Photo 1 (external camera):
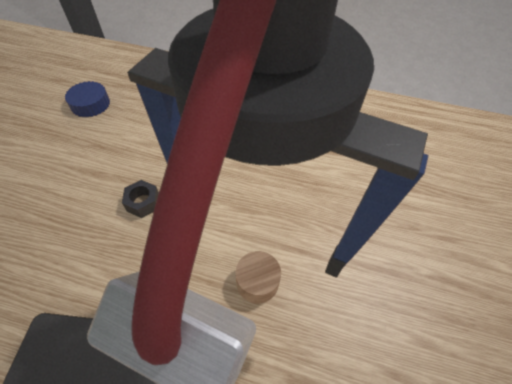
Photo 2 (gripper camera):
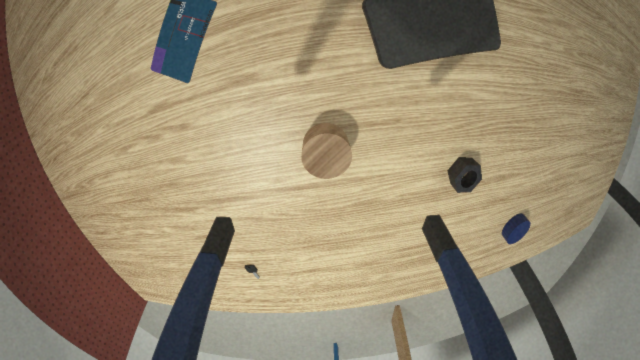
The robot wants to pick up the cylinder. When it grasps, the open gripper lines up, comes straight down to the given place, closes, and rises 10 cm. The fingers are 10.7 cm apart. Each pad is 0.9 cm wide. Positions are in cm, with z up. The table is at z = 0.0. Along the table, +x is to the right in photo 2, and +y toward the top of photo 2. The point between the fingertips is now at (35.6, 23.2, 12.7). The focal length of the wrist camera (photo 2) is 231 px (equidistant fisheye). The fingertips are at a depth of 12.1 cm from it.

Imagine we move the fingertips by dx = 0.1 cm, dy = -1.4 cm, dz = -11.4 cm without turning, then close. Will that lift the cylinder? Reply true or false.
true

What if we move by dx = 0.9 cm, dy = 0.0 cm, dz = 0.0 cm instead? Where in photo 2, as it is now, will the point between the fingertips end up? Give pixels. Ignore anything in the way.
(348, 225)

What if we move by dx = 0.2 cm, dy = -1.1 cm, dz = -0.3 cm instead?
(334, 234)

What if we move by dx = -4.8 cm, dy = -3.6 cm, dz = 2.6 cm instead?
(248, 298)

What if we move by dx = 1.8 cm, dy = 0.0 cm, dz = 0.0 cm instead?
(363, 225)
